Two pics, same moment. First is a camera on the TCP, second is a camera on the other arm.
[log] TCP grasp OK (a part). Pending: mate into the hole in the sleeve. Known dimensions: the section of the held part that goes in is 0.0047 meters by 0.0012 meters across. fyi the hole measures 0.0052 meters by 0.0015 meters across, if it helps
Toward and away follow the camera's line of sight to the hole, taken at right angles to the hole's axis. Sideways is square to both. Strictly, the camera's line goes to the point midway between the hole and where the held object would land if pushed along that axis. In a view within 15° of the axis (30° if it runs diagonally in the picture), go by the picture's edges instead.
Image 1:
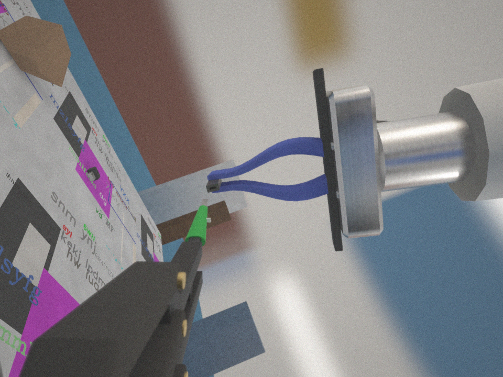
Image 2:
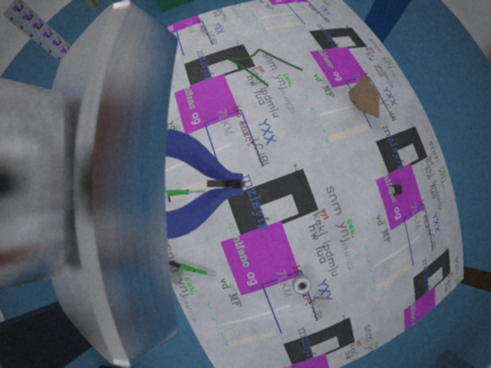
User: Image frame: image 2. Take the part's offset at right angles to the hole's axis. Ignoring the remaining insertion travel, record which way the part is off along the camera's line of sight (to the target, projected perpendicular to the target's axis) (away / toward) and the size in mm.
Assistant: Away, 6.0 mm

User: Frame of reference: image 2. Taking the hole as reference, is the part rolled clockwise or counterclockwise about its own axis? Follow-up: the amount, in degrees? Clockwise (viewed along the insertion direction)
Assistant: Hard to tell from this view: probably between 46 degrees clockwise and 9 degrees clockwise. I'd look again from closer, or from another side.

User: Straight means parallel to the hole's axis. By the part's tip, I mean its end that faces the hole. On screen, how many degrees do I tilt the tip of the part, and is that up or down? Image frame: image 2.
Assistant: 5°, down

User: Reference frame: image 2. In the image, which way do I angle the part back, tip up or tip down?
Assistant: Tip down

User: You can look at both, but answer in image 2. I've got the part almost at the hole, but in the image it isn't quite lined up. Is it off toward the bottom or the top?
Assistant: bottom

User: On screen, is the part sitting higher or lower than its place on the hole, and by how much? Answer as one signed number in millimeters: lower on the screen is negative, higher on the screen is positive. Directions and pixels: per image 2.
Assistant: -5.5 mm
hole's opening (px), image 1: (212, 188)
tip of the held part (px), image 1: (205, 199)
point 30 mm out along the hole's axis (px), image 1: (208, 200)
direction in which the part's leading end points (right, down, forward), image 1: [-0.05, -0.34, 0.94]
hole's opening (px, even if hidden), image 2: (209, 183)
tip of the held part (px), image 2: (204, 190)
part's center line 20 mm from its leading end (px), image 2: (182, 192)
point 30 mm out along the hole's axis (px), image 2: (175, 183)
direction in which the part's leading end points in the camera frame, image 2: [0.97, -0.07, -0.22]
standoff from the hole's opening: 6.9 mm
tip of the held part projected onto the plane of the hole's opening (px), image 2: (212, 191)
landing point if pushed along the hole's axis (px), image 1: (206, 196)
